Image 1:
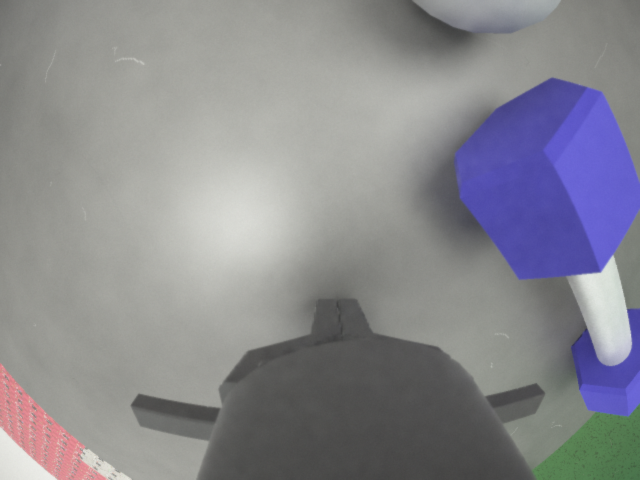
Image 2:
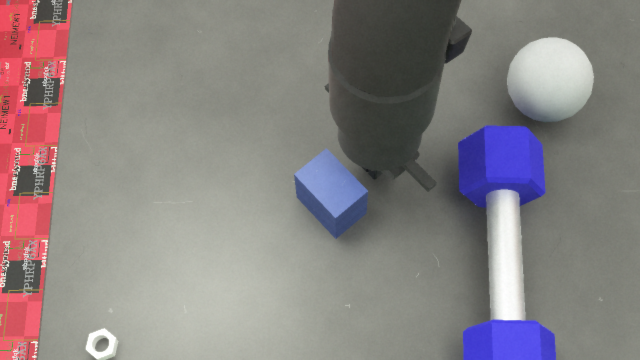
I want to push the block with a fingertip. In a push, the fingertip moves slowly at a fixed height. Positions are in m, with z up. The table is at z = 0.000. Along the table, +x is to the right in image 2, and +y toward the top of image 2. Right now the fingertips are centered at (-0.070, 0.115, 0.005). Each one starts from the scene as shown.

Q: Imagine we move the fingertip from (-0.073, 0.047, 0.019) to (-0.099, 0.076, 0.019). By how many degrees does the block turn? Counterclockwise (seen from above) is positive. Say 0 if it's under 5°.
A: 0

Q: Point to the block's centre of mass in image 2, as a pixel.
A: (331, 194)

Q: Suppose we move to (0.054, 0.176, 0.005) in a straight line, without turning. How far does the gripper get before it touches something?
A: About 0.049 m

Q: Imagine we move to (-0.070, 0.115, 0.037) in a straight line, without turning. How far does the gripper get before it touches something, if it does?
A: All the way

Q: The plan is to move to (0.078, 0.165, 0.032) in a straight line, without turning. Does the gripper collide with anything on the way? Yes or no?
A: Yes
